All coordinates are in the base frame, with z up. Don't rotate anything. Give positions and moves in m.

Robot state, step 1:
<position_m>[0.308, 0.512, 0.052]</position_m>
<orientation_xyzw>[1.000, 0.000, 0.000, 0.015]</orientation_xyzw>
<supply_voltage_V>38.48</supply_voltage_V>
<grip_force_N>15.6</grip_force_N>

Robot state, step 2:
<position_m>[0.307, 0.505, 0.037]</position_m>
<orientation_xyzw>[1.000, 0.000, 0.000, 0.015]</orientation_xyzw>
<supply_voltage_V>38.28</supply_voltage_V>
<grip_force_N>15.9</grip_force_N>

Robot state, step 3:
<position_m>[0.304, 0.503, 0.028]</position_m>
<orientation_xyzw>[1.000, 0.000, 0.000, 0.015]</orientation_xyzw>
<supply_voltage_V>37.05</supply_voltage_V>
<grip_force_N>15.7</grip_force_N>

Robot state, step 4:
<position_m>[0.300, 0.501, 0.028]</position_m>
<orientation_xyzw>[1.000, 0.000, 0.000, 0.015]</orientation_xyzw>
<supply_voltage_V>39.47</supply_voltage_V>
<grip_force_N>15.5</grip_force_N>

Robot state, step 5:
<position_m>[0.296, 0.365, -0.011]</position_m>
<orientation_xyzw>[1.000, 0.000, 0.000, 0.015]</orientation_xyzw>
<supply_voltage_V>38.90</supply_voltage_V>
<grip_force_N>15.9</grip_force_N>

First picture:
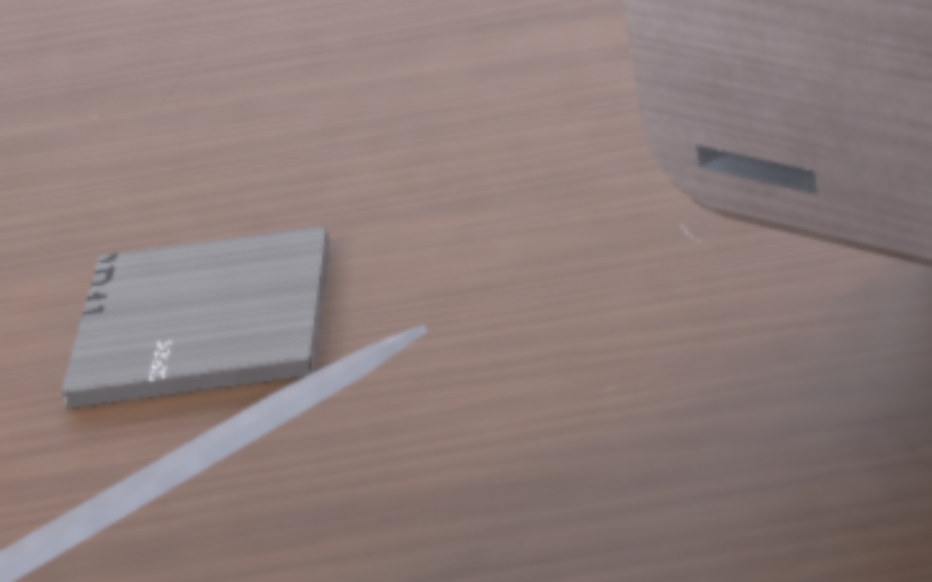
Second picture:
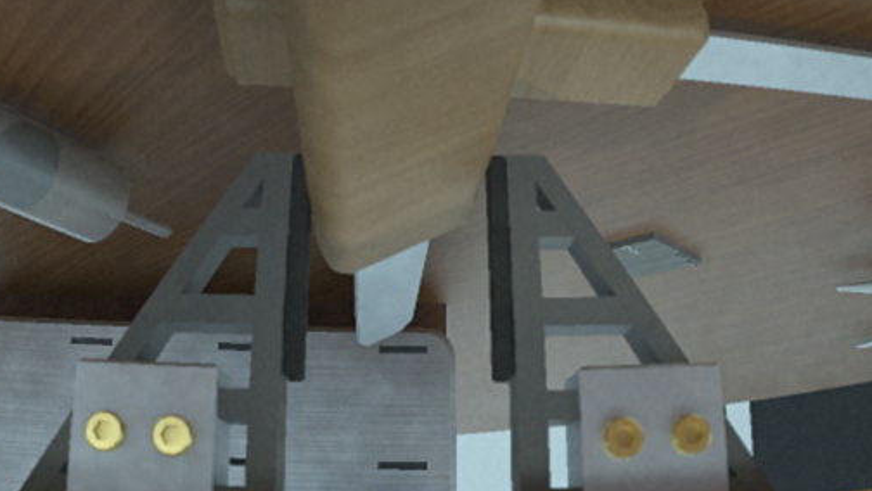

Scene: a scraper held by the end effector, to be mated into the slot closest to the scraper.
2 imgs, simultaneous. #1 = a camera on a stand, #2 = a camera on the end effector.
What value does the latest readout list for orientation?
[1.000, 0.000, 0.000, 0.015]

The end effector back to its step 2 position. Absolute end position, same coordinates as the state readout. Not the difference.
[0.307, 0.505, 0.037]

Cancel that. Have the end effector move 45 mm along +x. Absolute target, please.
[0.341, 0.365, -0.011]
